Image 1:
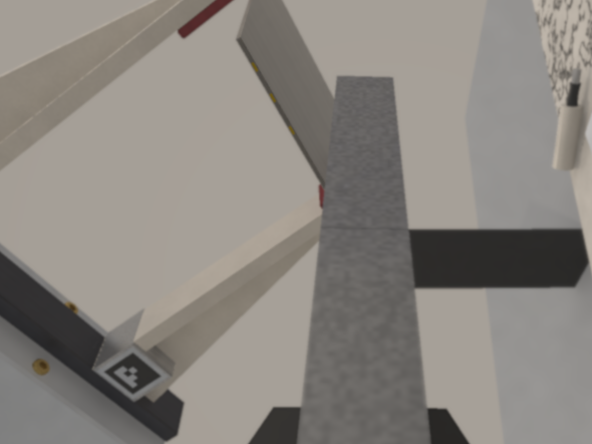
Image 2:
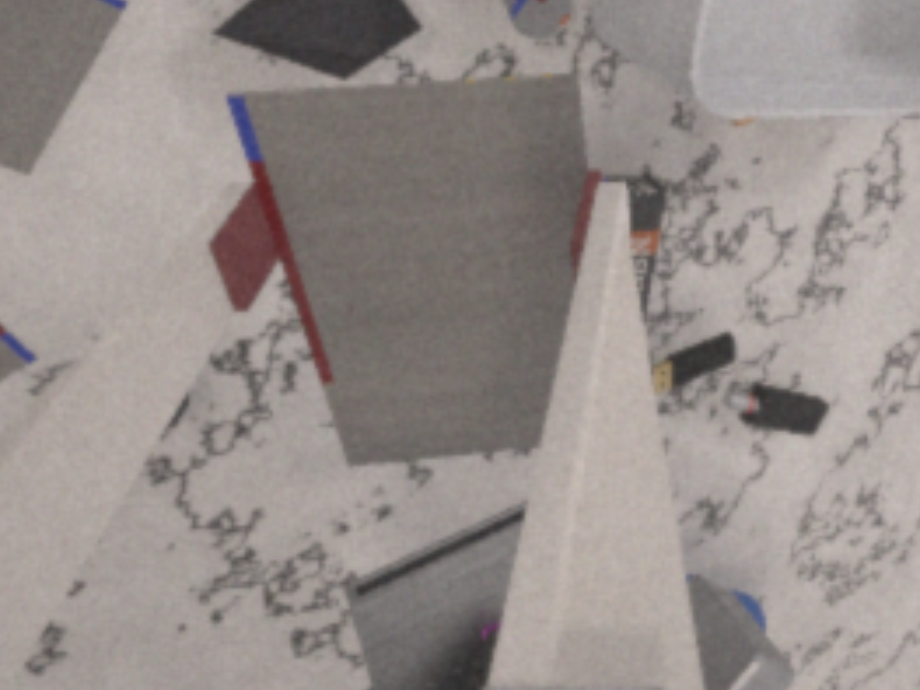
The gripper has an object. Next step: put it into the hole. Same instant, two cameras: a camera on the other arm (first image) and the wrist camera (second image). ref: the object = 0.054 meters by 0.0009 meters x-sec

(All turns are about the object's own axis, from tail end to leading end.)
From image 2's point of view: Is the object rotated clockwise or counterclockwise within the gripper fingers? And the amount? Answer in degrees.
Counterclockwise, 8.2 degrees
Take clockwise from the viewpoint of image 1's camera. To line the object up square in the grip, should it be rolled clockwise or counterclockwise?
Counterclockwise
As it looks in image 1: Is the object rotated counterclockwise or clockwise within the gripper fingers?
Clockwise
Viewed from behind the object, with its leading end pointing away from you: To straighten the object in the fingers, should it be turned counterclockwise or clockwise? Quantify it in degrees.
Clockwise, 8.2 degrees
